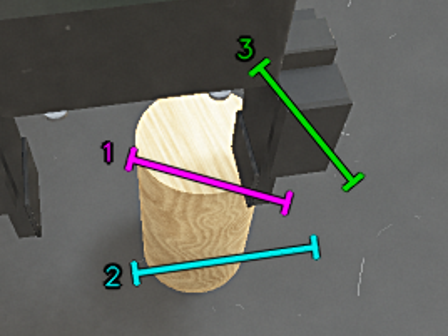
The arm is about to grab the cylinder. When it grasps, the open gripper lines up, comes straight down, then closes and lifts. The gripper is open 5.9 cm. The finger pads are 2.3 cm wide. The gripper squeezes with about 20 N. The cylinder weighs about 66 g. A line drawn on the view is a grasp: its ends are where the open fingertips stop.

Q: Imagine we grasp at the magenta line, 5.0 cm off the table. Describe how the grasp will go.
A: It's held firmly, and lifts cleanly.
